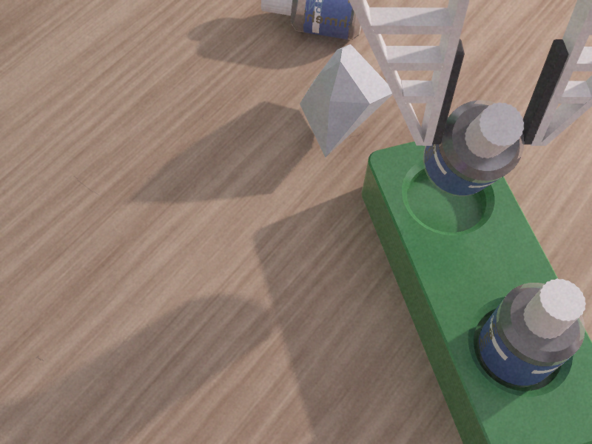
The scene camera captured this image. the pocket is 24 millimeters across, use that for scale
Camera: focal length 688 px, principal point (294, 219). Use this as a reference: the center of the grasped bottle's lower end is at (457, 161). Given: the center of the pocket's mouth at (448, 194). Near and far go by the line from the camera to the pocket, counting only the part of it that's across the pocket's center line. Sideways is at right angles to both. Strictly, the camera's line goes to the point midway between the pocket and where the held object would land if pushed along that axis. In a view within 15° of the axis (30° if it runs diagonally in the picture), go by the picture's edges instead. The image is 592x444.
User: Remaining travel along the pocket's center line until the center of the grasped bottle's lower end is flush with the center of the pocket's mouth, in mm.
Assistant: 14 mm
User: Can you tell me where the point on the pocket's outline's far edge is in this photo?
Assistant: (460, 164)
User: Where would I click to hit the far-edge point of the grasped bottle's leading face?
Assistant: (469, 136)
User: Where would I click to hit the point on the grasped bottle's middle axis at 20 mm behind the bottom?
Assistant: (478, 143)
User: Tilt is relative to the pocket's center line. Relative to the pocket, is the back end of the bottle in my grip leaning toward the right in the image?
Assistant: Yes
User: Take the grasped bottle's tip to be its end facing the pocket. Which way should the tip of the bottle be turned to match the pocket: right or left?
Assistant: Right
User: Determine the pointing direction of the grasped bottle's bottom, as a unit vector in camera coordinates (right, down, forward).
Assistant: [-0.03, 0.15, 0.99]
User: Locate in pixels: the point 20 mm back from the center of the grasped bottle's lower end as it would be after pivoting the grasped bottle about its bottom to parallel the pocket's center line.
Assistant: (475, 118)
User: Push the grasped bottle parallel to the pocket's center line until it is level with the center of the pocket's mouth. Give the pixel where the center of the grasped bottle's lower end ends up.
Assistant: (446, 187)
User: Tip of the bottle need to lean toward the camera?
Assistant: Yes
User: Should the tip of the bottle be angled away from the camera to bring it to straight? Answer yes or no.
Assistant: no
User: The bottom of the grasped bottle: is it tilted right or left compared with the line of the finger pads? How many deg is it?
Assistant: 1° left
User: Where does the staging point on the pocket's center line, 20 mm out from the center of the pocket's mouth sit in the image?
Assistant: (463, 156)
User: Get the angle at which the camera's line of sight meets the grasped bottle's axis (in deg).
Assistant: 20
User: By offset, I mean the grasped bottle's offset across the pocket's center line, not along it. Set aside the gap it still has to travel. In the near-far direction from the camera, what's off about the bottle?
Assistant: It's too far from the camera.
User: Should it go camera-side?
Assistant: Yes.
